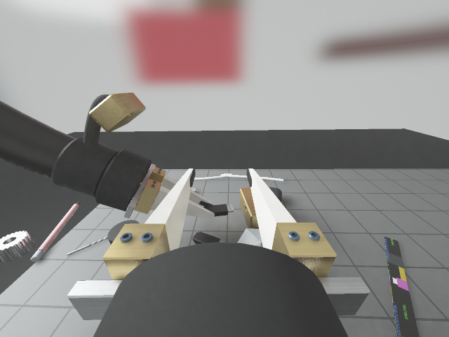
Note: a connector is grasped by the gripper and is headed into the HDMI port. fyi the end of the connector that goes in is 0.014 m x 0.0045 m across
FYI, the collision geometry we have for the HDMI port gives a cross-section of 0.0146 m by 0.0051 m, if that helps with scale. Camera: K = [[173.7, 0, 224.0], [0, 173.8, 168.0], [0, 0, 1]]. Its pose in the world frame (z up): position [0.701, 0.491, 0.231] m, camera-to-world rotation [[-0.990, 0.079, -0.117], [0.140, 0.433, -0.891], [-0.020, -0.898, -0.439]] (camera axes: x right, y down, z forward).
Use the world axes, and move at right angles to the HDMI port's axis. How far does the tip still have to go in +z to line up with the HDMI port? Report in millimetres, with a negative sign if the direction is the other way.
0
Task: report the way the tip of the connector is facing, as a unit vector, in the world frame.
[-1.00, 0.00, 0.00]
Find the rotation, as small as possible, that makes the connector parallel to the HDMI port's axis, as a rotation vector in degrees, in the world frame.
[0, 0, 0]
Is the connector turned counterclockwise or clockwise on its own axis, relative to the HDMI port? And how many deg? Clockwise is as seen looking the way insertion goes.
Unclear from this view: somewhere between 7° clockwise and 43° counterclockwise. A closer look or another angle would help.
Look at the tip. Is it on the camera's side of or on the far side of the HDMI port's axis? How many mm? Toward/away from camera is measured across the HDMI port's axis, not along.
Hard to tell from this view: somewhere between 17 mm to the camera's side and 14 mm to the far side. A closer look or another angle would help.
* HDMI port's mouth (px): (245, 207)
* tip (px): (233, 208)
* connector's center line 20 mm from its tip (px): (220, 210)
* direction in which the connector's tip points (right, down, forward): [0.99, -0.08, 0.12]
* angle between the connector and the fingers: 31°
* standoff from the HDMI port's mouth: 20 mm
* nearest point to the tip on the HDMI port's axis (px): (232, 208)
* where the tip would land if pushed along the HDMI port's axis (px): (245, 207)
